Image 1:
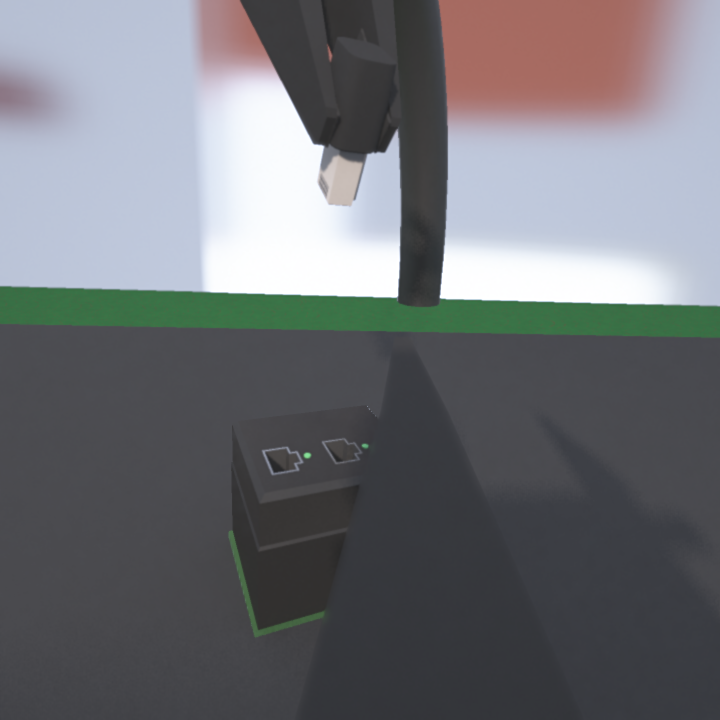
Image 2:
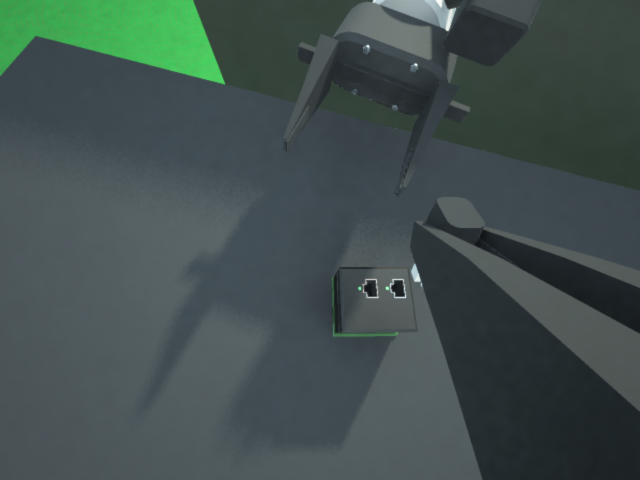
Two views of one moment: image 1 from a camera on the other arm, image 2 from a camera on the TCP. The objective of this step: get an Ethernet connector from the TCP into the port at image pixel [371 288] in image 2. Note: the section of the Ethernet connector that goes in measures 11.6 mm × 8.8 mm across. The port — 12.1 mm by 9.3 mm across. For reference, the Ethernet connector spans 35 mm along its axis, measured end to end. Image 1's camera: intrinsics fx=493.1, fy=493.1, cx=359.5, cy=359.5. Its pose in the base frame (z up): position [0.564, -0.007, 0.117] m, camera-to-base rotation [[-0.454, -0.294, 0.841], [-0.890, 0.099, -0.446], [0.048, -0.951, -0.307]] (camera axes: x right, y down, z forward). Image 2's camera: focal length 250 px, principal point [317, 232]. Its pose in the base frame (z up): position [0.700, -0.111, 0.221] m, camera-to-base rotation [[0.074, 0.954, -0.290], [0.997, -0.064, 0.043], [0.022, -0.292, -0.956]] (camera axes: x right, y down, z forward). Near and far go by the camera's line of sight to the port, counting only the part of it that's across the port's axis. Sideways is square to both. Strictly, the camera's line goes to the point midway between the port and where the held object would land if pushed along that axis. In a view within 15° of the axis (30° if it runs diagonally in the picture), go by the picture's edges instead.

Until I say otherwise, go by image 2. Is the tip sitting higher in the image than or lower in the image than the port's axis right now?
Lower
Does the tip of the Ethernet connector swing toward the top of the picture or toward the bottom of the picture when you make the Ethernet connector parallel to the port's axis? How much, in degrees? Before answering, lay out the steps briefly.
Tip at [426, 276]
30 mm back along its center line: [454, 222]
If it were straight, that would be at [468, 256]
The difference has a component of 37.5 px toward the top of the picture
At about 3.39 px/mm, that's 37.5 / 3.39 = 11.1 mm
Its rear end leans asin(11.1 / 30) = 22° that way, so its tip points toward the bottom of the picture
Answer: Up, 22 degrees
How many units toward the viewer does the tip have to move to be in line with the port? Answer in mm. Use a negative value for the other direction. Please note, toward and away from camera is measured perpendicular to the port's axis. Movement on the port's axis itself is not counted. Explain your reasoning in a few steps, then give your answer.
Image 2: tip at [426, 276], port at [371, 288]
Image 1: tip at [333, 194], port at [340, 450]
Let g be the gap along the axis, d the offset away from image 2's camera, and s the offset downward in image 2
s ≈ 8.5 mm
In image 2 it looks 20.8 mm out along the axis: 0.27 g + 0.96 d - 0.08 s = 20.8
In image 1 it looks 67.2 mm out along the axis: 0.84 g - 0.42 d + 0.34 s = 67.2
Solving: g = 76.9 mm, d = 0.7 mm
Answer: +0.7
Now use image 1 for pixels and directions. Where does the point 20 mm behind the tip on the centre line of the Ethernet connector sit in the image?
[351, 118]
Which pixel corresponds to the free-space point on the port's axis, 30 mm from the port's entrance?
[347, 363]
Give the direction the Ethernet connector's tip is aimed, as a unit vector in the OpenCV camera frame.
[-0.25, 0.69, 0.68]
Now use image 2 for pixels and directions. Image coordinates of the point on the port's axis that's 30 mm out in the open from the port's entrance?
[383, 280]
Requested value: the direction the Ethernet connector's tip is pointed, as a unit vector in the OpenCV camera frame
[0.00, 0.71, 0.70]
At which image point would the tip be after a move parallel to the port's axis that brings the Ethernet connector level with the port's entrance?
[379, 298]
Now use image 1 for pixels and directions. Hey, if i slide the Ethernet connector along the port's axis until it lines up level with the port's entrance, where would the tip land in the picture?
[319, 440]
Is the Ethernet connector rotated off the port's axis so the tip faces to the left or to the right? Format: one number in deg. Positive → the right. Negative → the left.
-10
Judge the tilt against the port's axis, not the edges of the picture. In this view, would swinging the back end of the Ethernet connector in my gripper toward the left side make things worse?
No
